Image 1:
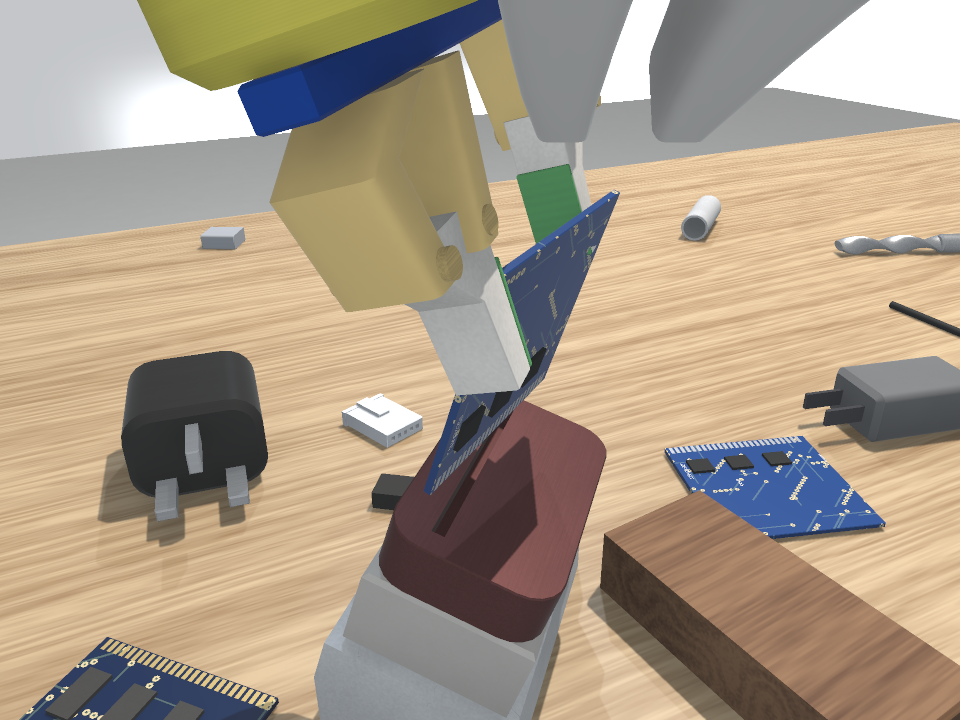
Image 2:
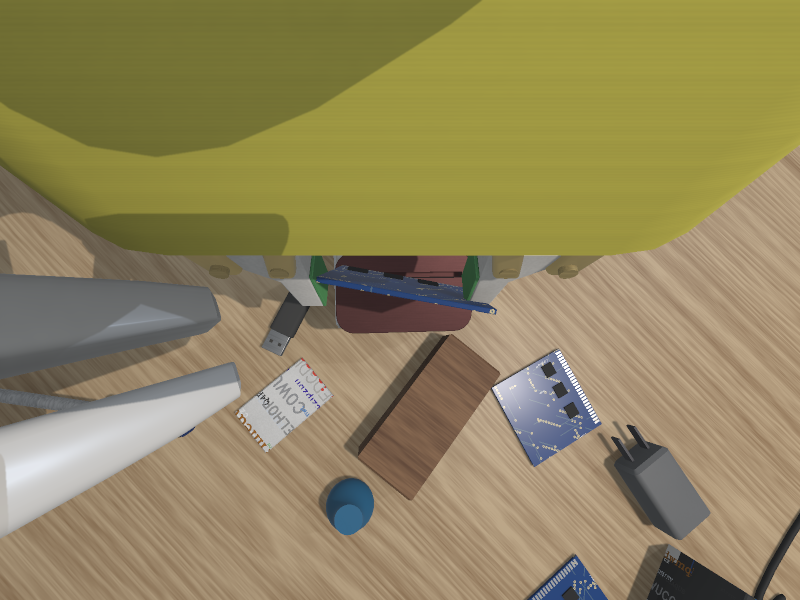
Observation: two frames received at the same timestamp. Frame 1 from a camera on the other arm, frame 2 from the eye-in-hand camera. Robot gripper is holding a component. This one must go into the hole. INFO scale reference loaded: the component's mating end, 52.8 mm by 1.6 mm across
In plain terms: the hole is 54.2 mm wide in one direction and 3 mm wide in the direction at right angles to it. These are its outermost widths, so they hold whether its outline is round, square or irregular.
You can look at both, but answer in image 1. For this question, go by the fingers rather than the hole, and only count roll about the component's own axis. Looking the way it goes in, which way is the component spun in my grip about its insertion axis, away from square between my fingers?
Clockwise

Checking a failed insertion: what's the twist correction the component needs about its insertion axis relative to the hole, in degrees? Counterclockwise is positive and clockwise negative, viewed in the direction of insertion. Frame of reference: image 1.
11°

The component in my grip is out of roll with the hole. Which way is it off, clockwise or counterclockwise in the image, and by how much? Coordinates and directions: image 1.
Clockwise, by 11°.

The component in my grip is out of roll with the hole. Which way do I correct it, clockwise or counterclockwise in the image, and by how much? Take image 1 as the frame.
Counterclockwise, by 11°.

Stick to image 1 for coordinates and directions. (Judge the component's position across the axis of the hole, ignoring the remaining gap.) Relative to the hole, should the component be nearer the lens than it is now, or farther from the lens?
Farther

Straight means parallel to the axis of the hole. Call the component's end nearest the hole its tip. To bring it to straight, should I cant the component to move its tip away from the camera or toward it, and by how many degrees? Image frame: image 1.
Tip toward the camera, 5°

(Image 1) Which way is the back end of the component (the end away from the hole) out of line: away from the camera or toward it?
Toward it

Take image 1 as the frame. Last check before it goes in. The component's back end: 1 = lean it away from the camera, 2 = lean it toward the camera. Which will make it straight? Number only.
1
